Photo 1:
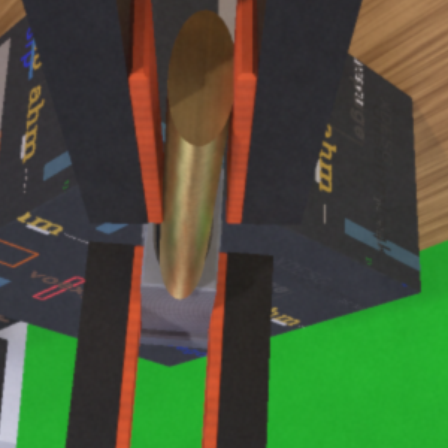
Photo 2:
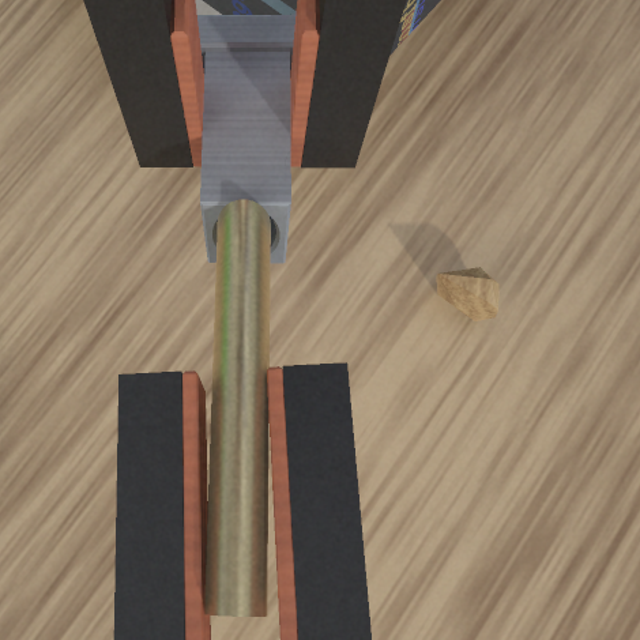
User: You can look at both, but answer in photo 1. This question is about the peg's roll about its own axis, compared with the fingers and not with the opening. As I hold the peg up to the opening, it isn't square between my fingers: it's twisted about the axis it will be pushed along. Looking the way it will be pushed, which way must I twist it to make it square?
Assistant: Counterclockwise
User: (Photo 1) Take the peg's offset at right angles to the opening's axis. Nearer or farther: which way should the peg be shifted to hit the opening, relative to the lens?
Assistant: Farther
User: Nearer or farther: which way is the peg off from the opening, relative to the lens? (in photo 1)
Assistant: Nearer
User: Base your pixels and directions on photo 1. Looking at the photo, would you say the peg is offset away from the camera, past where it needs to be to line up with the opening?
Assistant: No
